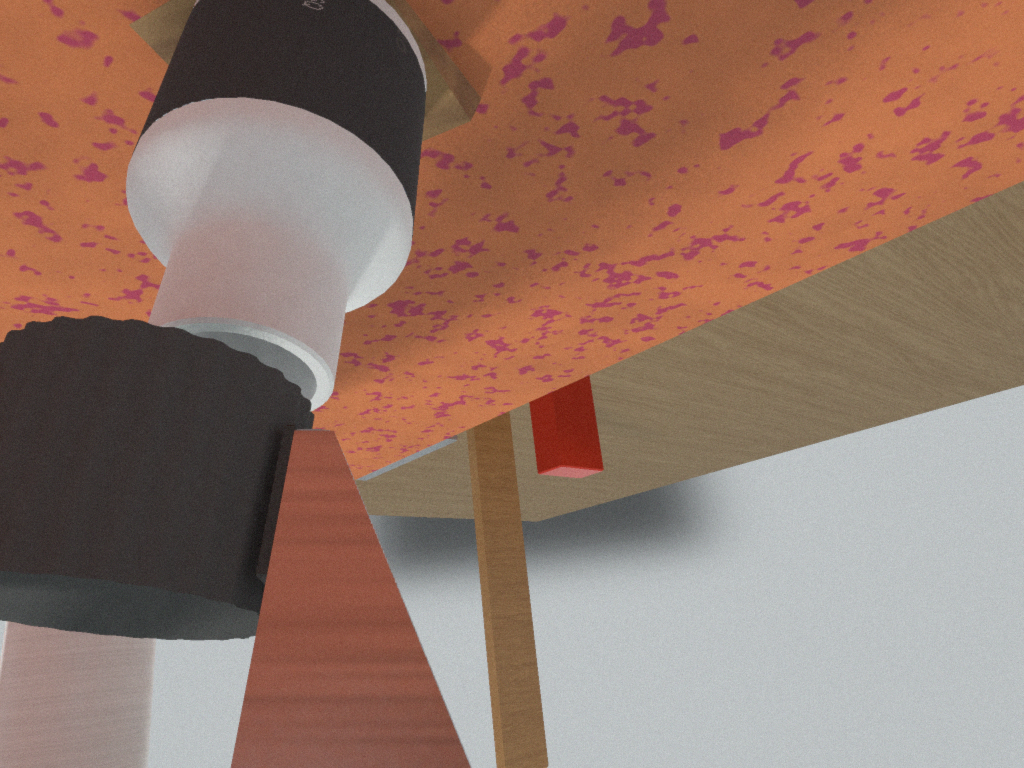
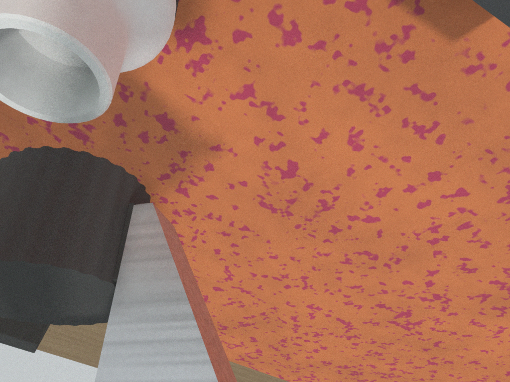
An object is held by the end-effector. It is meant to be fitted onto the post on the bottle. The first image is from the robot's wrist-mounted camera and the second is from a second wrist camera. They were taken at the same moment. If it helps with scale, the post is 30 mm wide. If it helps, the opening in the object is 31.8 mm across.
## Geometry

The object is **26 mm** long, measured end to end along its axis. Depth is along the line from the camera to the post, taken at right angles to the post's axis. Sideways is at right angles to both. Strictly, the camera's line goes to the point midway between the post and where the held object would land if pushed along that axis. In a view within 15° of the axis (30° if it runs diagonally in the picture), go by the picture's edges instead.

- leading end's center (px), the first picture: (166, 396)
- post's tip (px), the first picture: (239, 376)
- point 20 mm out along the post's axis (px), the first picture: (211, 490)
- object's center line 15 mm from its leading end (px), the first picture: (131, 513)
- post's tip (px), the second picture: (41, 78)
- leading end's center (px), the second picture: (77, 196)
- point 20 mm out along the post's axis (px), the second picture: (8, 149)
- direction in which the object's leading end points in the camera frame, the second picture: [-0.02, -0.80, 0.60]
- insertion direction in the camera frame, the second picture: [0.00, -0.84, 0.54]
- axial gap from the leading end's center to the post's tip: 17.2 mm
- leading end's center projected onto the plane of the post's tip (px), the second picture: (93, 142)
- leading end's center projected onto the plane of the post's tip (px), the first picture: (198, 287)
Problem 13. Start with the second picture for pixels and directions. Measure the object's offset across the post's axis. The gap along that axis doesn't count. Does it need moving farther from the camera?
No.
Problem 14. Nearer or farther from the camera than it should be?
farther
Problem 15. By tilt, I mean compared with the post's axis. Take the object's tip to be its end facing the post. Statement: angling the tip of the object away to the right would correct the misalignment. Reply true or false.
false
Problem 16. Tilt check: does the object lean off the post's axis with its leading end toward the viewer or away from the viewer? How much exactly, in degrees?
4.4 deg away
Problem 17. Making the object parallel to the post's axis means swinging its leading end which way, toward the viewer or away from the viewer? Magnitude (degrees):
4.4 deg toward
